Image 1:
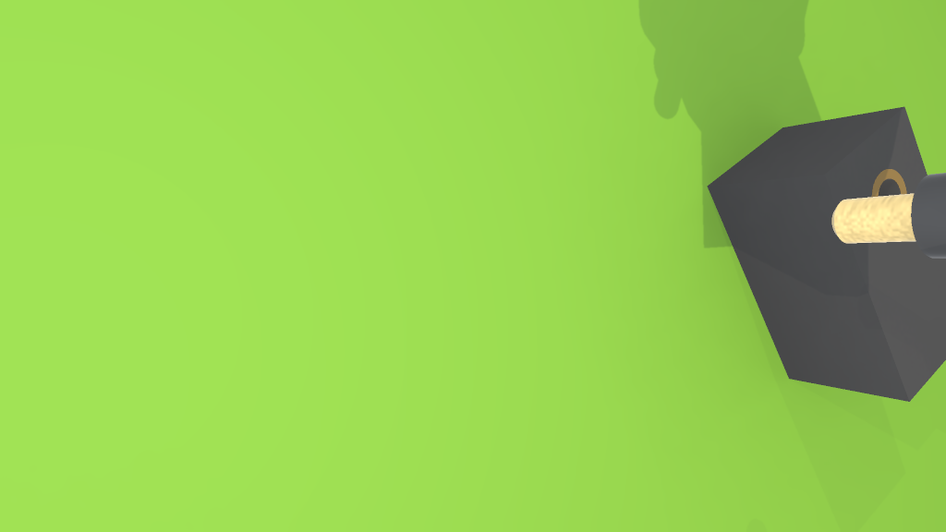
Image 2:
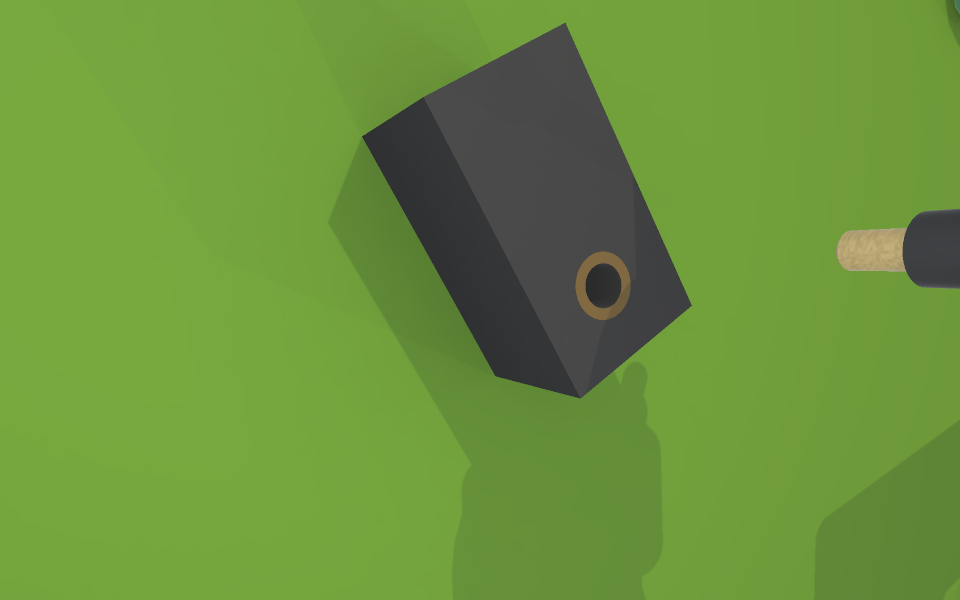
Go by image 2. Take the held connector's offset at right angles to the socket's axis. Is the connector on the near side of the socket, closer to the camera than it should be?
No
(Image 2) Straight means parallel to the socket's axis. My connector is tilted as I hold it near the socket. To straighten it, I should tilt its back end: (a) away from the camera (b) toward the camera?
a
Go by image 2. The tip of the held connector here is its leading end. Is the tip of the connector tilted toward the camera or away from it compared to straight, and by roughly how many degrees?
Away from the camera, 2.7°
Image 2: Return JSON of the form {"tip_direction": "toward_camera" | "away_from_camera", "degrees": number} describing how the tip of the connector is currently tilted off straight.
{"tip_direction": "away_from_camera", "degrees": 2.7}
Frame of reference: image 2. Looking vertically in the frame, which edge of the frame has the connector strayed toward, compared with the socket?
The top edge
